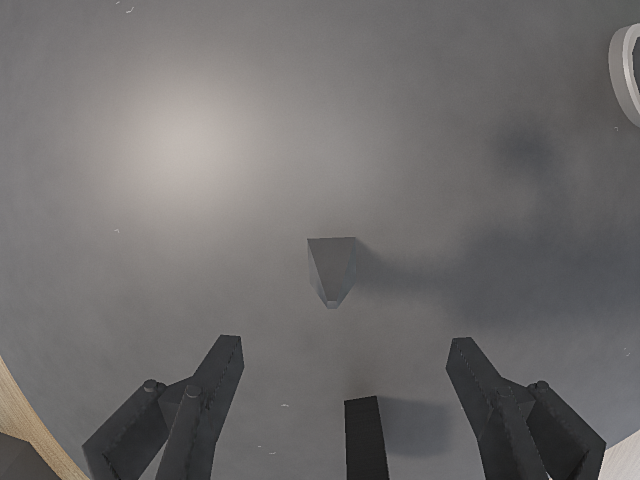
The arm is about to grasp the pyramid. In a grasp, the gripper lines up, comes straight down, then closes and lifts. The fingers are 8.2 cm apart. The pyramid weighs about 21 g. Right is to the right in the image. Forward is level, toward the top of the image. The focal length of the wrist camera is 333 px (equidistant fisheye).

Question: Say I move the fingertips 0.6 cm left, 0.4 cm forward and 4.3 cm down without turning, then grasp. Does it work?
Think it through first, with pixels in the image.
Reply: Open fingertips: [250, 296] and [413, 299]
Their height above the table: 5.7 cm
Way in: clear.
The fingers overlap it by 0.5 cm from their tips.
Width at the pads: 0.6 cm
Once gripped, the pads press on it about 10° from head-on.
Weight: about 21 g
Center of mass: [332, 270], 0.0 cm horizontally from the middle of where it's gripped
The pads can hold that.
Answer: Yes.
